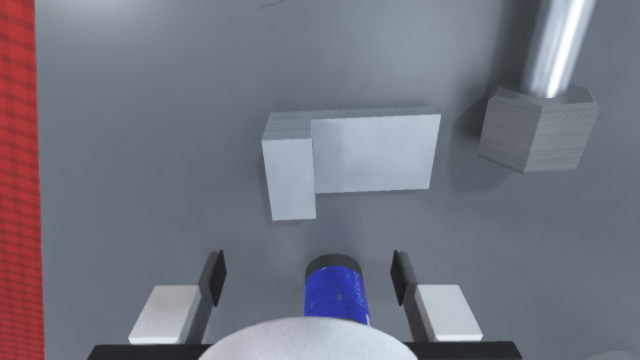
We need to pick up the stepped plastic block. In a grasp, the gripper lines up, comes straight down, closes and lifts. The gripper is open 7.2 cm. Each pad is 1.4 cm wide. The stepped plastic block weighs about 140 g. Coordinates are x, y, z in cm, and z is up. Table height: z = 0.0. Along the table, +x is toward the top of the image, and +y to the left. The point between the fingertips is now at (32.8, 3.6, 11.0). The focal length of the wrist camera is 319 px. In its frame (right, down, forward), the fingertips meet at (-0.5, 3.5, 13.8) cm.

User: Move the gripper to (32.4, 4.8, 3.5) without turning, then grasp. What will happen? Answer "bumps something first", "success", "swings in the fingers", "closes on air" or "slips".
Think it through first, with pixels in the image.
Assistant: Open fingertips: (233, 179) and (347, 180)
Their height above the table: 3.5 cm
Way in: clear.
The fingers overlap it by 1.1 cm from their tips.
Width at the pads: 2.8 cm
Once gripped, the pads press on it head-on.
Weight: about 140 g
Center of mass: (335, 157), 2.8 cm horizontally from the middle of where it's gripped
The pads can hold that.
Answer: success
